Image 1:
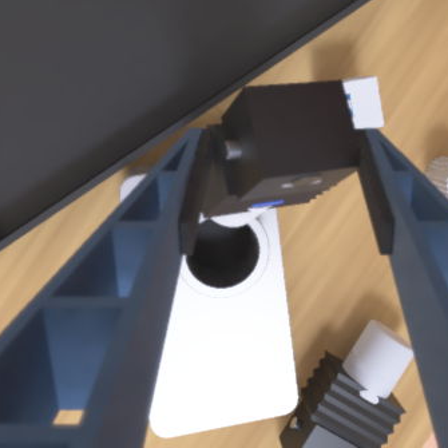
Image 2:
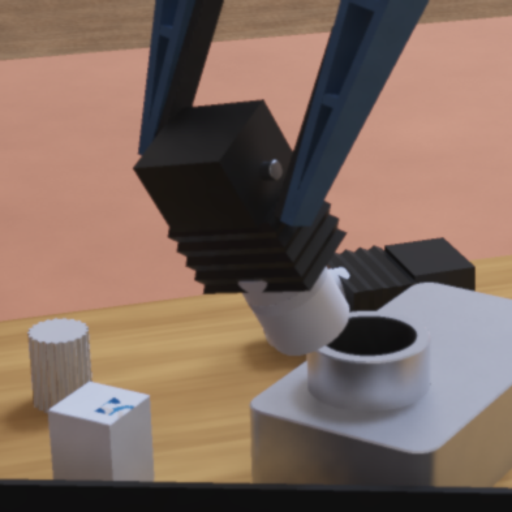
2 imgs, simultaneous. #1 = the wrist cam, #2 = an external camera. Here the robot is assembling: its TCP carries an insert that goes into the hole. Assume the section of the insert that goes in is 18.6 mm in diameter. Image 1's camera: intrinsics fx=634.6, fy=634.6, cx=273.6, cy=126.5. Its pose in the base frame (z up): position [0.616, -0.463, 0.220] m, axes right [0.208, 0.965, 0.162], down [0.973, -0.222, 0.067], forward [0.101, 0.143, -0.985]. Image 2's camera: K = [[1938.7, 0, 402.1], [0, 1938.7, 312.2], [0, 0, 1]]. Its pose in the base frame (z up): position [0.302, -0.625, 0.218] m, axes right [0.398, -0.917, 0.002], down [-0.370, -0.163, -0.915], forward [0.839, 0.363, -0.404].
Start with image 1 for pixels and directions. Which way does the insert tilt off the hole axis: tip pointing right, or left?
left
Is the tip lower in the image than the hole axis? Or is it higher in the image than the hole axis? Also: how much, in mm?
18.5 mm higher
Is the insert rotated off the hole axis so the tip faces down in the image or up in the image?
down
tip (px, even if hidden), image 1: (230, 194)
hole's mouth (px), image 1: (222, 252)
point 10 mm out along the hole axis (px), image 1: (225, 261)
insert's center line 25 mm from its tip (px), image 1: (259, 168)
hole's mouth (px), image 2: (368, 335)
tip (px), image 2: (312, 327)
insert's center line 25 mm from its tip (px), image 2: (261, 242)
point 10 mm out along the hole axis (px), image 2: (368, 295)
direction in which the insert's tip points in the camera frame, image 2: [0.40, 0.73, 0.56]
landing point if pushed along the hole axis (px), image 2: (312, 361)
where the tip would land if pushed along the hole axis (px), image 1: (227, 189)
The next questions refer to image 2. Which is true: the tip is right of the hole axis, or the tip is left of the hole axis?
left
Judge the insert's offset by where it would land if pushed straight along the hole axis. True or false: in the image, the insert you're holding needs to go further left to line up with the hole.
False
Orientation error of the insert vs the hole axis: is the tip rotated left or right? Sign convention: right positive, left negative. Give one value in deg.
24
